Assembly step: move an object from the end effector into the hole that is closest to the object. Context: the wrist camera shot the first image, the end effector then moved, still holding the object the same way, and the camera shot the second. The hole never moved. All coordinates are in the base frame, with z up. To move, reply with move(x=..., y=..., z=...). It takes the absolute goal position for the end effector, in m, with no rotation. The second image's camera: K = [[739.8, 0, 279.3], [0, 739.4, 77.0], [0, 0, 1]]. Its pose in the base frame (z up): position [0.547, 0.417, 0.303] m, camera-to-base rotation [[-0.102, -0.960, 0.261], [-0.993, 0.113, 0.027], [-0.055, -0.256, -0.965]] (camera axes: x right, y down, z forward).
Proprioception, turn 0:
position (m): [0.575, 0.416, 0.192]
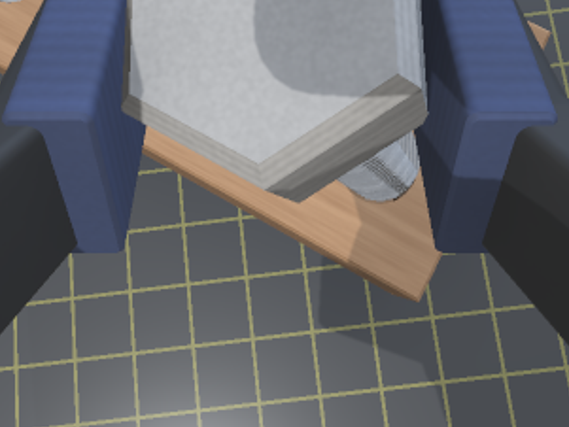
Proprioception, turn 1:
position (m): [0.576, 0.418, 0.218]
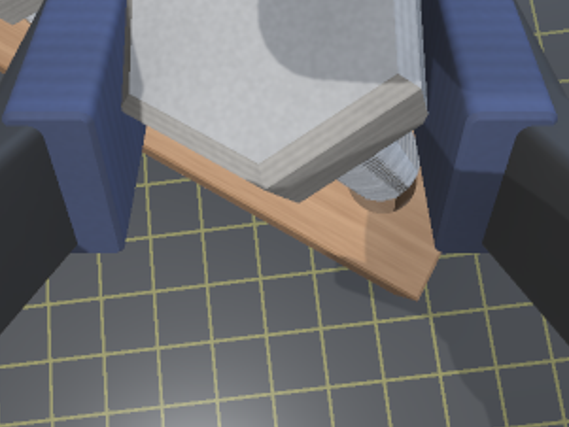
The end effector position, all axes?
[0.576, 0.418, 0.218]

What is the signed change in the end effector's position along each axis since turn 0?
[0.001, 0.002, 0.026]

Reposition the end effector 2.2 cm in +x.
move(x=0.598, y=0.418, z=0.218)
